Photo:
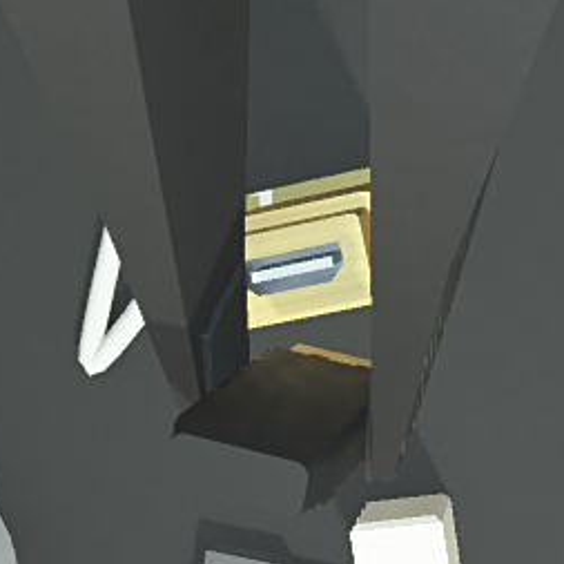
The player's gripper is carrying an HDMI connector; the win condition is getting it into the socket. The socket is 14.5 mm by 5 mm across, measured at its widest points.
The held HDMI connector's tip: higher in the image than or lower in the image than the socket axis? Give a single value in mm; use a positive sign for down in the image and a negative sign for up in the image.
12
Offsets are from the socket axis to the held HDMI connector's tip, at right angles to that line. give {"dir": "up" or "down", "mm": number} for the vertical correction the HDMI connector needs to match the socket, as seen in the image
{"dir": "up", "mm": 12}
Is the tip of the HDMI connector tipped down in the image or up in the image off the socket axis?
up
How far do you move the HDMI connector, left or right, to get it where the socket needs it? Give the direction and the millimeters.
8 mm left
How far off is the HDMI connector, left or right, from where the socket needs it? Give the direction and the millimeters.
8 mm right
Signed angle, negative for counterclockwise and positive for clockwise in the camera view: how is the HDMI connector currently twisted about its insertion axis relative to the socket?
23°
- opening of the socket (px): [290, 270]
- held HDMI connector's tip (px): [346, 371]
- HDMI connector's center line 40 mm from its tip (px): [260, 451]
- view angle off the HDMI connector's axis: 18°
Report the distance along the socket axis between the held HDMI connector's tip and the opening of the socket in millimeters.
Can't tell exactly when looking along the axis: probably 0 to 13 mm. A side view would help.
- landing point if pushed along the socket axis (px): [351, 365]
